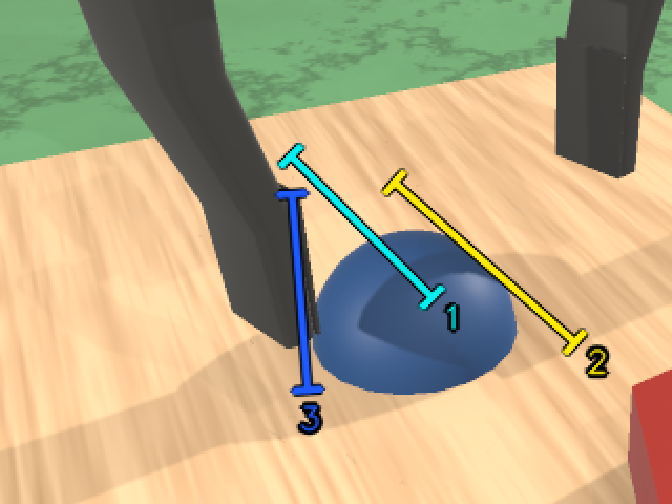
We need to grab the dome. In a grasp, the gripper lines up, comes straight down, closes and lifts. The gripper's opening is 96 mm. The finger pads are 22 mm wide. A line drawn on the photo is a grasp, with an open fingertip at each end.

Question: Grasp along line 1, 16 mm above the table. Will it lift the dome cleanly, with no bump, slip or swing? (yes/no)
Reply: no
